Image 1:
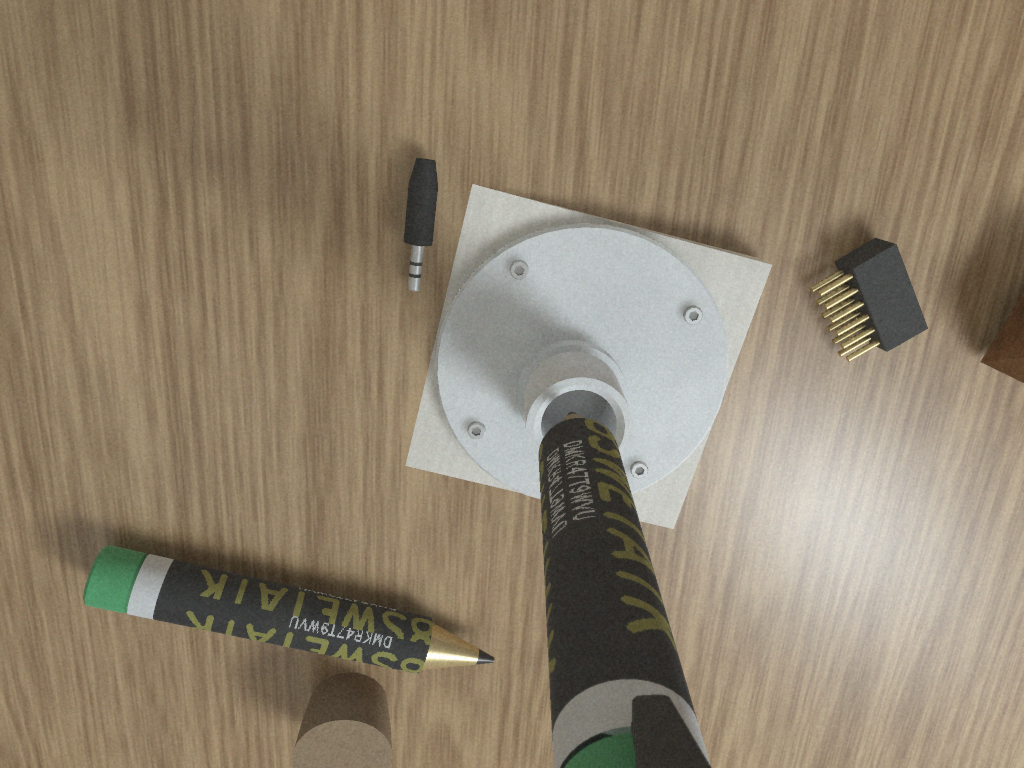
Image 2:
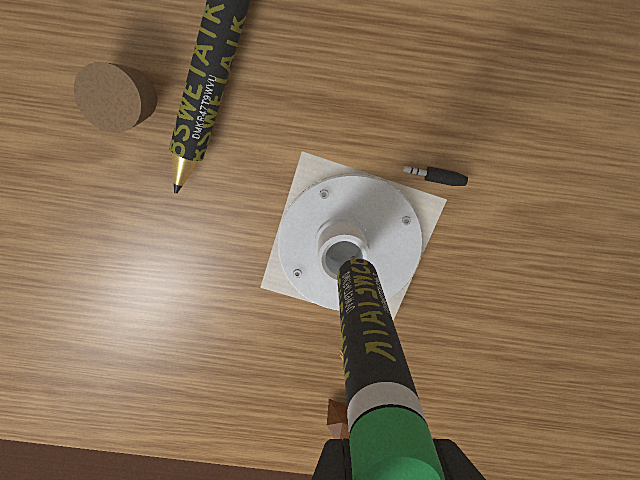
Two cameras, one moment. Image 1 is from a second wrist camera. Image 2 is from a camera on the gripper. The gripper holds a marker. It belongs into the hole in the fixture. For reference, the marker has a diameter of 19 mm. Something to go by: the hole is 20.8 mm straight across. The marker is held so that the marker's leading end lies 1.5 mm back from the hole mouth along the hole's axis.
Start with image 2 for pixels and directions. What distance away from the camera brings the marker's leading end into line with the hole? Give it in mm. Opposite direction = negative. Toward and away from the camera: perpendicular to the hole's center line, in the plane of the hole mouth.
1.0
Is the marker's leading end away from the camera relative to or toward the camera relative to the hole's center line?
toward
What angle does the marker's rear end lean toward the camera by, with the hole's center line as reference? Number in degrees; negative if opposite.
1
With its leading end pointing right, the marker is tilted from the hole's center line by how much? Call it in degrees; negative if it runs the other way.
1
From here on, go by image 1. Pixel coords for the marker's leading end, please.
(571,414)
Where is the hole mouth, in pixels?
(579,428)
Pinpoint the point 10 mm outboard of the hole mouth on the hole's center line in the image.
(582,442)
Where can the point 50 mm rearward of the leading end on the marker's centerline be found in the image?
(586,505)
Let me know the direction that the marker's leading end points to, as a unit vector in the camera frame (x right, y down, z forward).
[0.01, -0.33, 0.94]
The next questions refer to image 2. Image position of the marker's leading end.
(353,257)
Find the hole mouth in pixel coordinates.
(344,260)
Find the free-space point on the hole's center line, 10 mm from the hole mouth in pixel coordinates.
(345,267)
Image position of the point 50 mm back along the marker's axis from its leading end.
(361,300)
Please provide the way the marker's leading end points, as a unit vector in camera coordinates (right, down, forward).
[0.01, -0.31, 0.95]
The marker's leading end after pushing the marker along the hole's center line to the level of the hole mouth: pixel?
(353,256)
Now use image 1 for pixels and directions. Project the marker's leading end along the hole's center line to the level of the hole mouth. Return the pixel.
(571,412)
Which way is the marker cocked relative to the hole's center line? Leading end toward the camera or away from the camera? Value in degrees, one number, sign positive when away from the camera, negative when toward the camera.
-1
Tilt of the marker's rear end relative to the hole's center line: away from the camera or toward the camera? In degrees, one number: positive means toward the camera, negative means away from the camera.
-1
